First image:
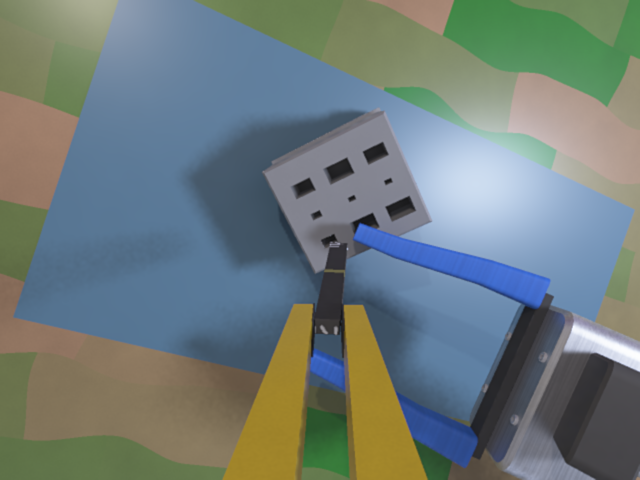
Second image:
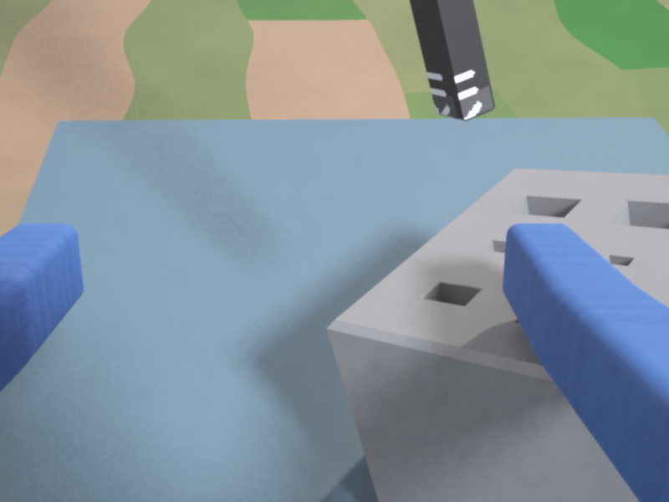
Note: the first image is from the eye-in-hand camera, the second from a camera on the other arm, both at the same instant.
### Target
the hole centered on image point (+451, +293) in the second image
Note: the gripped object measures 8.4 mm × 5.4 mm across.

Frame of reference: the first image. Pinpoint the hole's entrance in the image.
(329, 241)
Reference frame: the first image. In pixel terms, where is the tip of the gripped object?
(338, 247)
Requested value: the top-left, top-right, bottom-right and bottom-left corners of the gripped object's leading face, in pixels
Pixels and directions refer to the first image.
(331, 243), (346, 243), (346, 252), (331, 251)
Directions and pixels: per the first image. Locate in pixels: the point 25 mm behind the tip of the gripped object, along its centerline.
(336, 264)
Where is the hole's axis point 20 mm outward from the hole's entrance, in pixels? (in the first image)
(328, 251)
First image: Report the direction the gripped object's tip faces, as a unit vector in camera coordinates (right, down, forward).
[0.09, -0.29, 0.95]
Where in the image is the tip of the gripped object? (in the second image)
(465, 112)
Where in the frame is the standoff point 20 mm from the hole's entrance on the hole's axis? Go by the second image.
(428, 186)
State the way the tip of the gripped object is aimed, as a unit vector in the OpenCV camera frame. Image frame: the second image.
[0.27, 0.88, 0.39]
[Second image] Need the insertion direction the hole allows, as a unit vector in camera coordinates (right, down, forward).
[0.25, 0.88, 0.41]
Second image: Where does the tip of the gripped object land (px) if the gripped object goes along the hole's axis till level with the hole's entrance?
(499, 291)
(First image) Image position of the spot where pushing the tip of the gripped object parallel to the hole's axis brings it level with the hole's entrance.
(339, 231)
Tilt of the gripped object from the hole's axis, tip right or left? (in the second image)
Right
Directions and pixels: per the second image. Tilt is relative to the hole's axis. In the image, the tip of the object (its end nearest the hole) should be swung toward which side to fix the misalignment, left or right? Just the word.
left
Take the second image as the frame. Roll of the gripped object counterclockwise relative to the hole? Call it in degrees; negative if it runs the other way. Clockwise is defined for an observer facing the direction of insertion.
-27
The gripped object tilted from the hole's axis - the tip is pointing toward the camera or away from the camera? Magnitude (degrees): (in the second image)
Toward, 1°
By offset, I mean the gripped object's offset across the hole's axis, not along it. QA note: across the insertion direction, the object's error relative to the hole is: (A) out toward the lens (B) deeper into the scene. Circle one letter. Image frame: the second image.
A
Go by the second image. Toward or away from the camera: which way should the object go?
Away from the camera
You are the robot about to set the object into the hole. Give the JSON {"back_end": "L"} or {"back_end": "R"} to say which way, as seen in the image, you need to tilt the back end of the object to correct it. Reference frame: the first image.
{"back_end": "R"}
